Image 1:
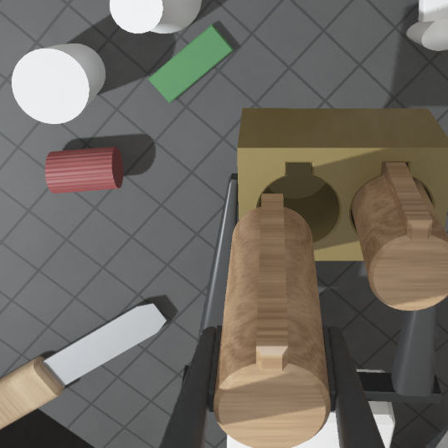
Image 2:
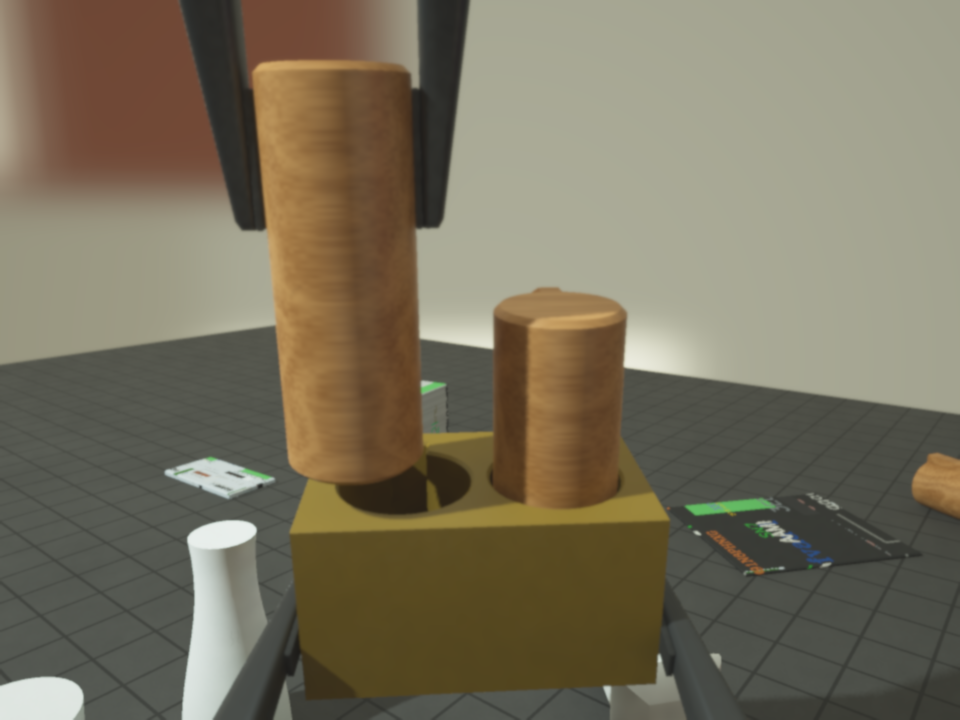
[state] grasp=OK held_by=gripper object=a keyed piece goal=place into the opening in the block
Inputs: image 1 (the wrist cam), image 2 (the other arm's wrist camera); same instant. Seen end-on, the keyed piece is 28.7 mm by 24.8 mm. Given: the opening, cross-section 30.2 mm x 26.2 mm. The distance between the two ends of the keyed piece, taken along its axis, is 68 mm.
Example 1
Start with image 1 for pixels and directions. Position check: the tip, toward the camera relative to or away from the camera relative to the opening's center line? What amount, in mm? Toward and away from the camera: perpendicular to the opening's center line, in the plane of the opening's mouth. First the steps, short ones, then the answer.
Image 1: tip at [272, 238], opening at [298, 211]
Image 2: tip at [357, 456], opening at [405, 479]
Let g be the gap along the axis, d the offset away from image 1's camera, and s the offset to the right in image 1
s ≈ -8.7 mm
In image 1 it looks 7.7 mm out along the axis: 0.49 g + 0.87 d + 0.04 s = 7.7
In image 2 it looks 4.7 mm out along the axis: 0.89 g - 0.46 d - 0.01 s = 4.7
Solving: g = 7.7 mm, d = 4.9 mm
Answer: Away, 4.9 mm
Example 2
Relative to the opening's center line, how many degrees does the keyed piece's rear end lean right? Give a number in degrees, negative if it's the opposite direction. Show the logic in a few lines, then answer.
Tip at [272, 238]
50 mm back along its center line: [272, 351]
If it were straight, that would be at [272, 351]
The difference has a component of 0.0 px left
At about 4.23 px/mm, that's 0.0 / 4.23 = 0.0 mm
Its rear end leans asin(0.0 / 50) = 0° that way
Answer: 0
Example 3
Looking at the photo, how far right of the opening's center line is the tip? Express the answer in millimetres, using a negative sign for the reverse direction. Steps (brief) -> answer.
Tip at [272, 238], opening at [298, 211]
Gap along the axis ≈ 7.7 mm
Pushed straight in, it lands at [272, 225]
Its miss has a component of 27.0 px left
Scale that way ≈ 3.12 px/mm
Offset = 27.0 / 3.12 = 8.7 mm
Answer: -8.7
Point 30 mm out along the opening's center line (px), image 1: [303, 265]
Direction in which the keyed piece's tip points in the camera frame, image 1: [-0.01, -0.40, 0.92]
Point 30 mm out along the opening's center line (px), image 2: [399, 333]
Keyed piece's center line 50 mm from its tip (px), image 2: [340, 183]
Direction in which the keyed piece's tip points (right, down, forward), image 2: [0.01, 0.95, 0.31]
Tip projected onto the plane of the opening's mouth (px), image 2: [359, 493]
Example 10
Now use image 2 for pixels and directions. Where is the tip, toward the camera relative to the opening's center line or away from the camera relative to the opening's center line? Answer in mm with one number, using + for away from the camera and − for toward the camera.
-4.4
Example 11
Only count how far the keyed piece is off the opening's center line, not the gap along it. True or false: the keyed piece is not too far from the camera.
True
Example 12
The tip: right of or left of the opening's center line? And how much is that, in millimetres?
Left, 8.9 mm
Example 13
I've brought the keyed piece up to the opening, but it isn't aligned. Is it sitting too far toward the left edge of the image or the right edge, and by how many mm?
The left edge, 8.9 mm
